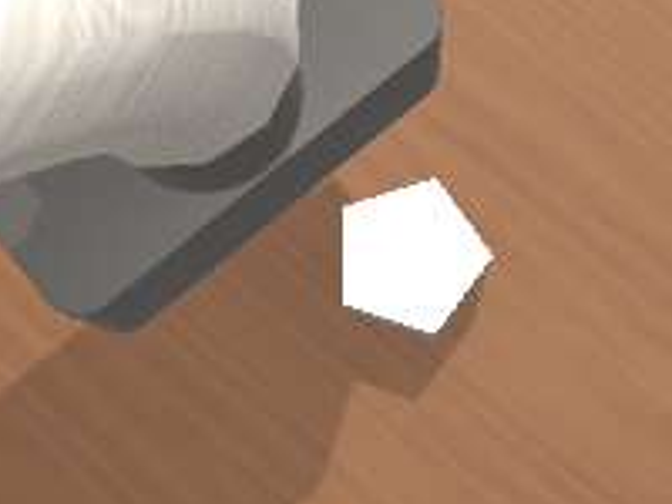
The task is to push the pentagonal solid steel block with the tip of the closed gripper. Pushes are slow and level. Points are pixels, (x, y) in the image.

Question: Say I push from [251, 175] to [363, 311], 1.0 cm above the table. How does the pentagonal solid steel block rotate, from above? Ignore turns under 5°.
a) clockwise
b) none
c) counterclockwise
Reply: c
